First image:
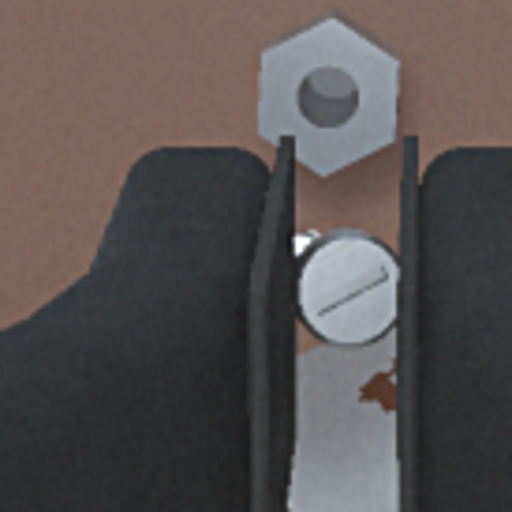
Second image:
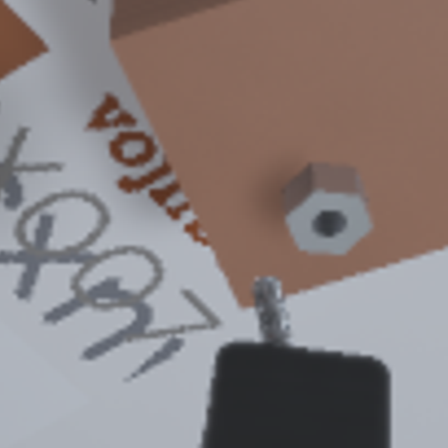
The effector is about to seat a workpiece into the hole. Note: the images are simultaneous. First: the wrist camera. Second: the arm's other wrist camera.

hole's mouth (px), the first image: [328, 97]
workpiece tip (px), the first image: [309, 257]
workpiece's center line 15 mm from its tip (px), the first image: [340, 282]
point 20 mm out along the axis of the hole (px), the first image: [312, 156]
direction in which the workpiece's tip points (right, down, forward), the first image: [-0.15, 0.10, 0.98]
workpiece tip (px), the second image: [266, 284]
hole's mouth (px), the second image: [329, 223]
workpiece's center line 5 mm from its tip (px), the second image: [274, 326]
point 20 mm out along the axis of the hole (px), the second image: [347, 364]
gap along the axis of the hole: 10.4 mm
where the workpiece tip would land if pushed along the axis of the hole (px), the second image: [261, 215]
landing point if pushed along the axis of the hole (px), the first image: [317, 220]
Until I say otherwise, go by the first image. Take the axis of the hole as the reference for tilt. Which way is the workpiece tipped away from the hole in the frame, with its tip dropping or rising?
dropping
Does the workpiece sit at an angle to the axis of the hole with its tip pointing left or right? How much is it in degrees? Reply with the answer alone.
left, 8.9°
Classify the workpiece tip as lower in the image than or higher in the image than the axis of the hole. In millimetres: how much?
lower, 7.5 mm
